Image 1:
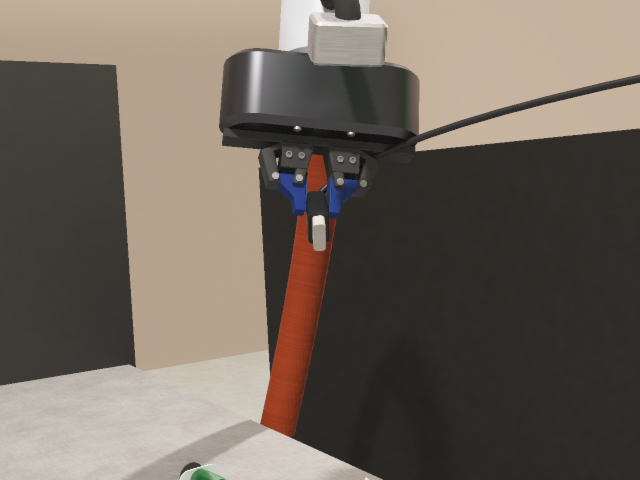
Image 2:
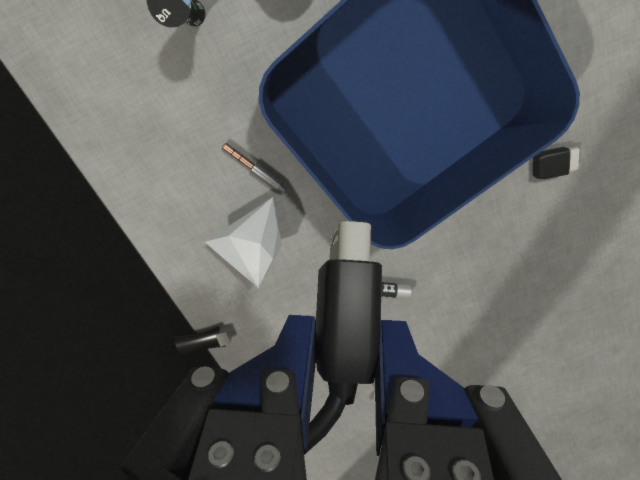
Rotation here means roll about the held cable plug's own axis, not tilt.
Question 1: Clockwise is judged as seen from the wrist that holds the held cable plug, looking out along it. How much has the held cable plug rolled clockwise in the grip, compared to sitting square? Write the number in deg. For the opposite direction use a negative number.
9
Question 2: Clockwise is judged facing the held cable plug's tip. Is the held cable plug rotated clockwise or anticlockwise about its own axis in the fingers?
Anticlockwise
